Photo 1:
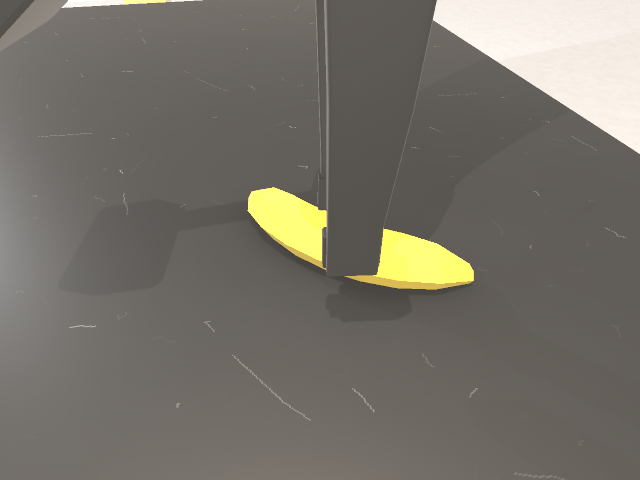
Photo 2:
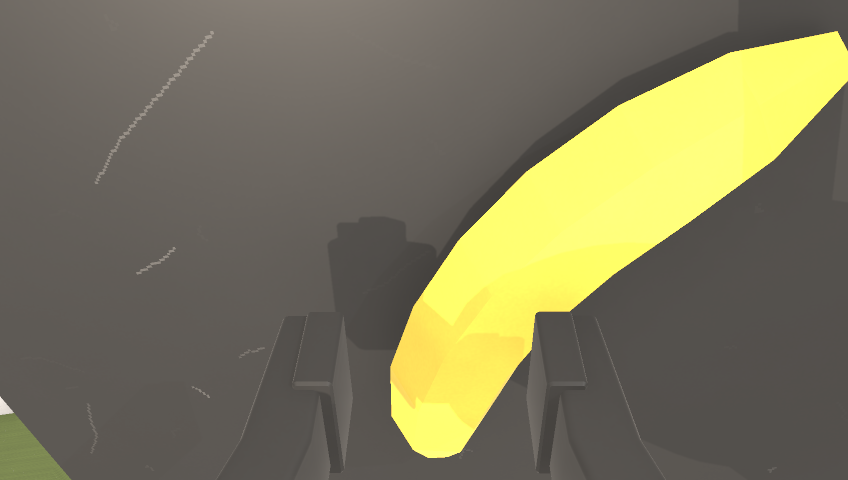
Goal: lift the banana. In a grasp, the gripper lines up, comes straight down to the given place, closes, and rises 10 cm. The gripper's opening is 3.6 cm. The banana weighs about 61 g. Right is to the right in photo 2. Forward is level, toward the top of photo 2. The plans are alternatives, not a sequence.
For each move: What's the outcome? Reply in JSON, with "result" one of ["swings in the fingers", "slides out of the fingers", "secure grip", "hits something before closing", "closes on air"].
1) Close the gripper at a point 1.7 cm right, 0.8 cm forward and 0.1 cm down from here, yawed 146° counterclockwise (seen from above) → {"result": "closes on air"}
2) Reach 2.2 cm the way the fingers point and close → {"result": "hits something before closing"}
